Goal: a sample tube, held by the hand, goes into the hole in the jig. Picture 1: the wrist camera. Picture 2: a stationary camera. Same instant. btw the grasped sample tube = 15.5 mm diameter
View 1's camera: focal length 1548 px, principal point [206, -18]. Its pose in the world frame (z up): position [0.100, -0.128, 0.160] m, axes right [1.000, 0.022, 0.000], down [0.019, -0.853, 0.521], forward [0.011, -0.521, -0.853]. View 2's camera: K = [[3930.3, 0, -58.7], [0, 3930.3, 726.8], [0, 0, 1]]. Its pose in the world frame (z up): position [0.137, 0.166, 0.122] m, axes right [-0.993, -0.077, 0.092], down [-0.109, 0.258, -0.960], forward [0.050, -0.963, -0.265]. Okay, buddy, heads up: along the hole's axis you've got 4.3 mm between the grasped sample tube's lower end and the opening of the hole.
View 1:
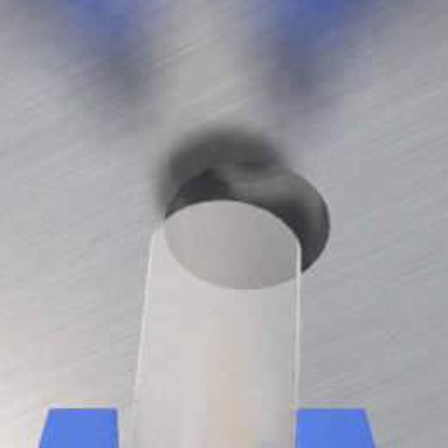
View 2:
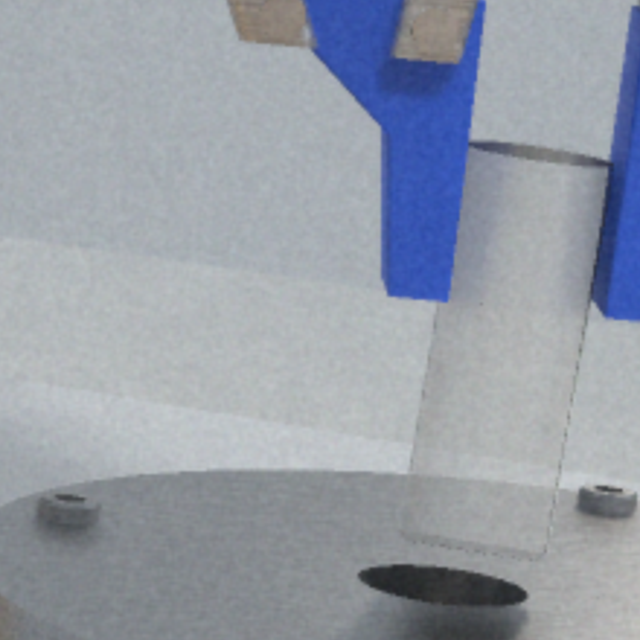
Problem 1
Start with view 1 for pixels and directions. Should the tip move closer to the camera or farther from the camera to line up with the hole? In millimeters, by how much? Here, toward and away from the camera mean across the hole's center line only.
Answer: farther, 1 mm
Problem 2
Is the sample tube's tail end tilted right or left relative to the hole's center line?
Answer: left
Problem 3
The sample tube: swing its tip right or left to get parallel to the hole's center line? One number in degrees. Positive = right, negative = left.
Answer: -4
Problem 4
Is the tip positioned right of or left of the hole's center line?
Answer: left
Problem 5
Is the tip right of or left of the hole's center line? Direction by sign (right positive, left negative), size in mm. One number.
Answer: -2
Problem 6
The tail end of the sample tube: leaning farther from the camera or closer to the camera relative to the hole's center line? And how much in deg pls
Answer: farther, 11°
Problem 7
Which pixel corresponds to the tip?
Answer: [226, 243]
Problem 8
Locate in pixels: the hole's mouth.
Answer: [247, 227]
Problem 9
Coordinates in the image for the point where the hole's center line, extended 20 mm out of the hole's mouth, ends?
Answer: [251, 364]
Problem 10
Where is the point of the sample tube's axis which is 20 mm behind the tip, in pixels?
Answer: [215, 413]
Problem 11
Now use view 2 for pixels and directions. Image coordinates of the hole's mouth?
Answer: [442, 585]
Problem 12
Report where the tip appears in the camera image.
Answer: [471, 551]
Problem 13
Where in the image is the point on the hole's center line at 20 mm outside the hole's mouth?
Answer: [467, 396]
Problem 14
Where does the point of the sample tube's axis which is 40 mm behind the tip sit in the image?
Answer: [537, 166]
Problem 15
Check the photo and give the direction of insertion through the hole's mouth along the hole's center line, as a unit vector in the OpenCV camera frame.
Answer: [-0.09, 0.96, 0.26]
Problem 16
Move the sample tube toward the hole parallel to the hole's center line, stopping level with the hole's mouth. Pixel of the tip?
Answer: [465, 590]
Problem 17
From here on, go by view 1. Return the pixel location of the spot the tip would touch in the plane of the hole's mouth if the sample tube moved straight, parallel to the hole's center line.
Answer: [225, 217]
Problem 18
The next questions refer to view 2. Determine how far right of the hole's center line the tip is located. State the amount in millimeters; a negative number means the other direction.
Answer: 2
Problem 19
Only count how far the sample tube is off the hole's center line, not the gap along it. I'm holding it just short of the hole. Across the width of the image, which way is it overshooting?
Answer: To the right.
